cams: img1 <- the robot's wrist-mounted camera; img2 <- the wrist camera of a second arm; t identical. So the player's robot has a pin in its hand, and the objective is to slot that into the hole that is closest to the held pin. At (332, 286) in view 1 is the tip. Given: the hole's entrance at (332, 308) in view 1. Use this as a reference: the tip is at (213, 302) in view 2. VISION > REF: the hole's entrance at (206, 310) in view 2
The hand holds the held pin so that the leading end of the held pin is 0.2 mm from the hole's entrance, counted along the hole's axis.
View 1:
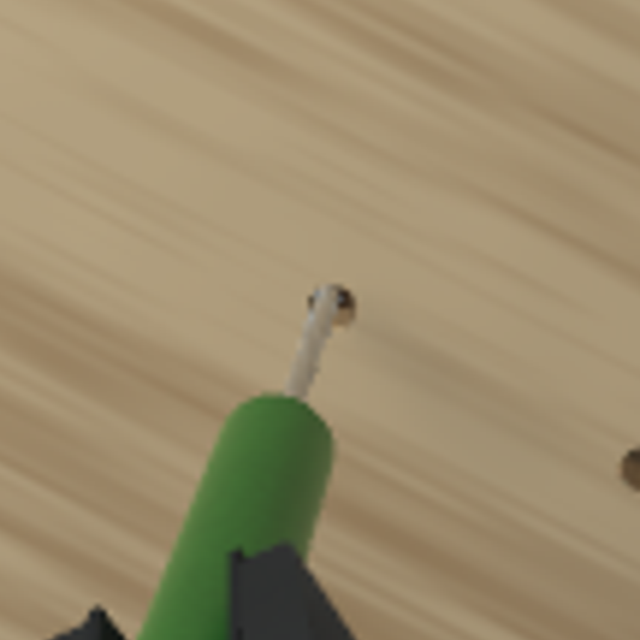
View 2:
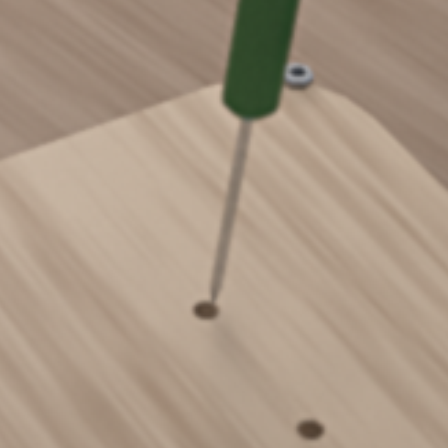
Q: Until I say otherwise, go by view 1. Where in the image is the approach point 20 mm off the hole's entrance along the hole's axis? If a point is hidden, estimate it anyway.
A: (292, 408)

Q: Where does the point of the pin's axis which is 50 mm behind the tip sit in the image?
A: (246, 536)

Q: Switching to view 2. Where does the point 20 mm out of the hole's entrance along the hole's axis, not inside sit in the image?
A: (217, 203)

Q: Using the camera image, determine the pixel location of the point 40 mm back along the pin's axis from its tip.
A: (255, 71)

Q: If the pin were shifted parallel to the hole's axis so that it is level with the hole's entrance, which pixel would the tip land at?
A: (213, 302)

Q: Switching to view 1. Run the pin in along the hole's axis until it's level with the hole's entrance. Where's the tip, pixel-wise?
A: (332, 285)

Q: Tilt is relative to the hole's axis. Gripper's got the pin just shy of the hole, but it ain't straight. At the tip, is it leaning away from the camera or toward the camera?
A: Away

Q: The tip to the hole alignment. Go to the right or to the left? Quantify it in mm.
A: right, 0.7 mm

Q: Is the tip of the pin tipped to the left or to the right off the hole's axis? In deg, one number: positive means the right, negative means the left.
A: -1.1

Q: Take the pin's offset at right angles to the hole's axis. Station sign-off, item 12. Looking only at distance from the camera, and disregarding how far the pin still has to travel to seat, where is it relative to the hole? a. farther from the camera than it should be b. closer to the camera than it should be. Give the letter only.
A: b

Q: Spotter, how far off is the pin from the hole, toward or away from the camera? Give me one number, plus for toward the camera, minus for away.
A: +1.8 mm
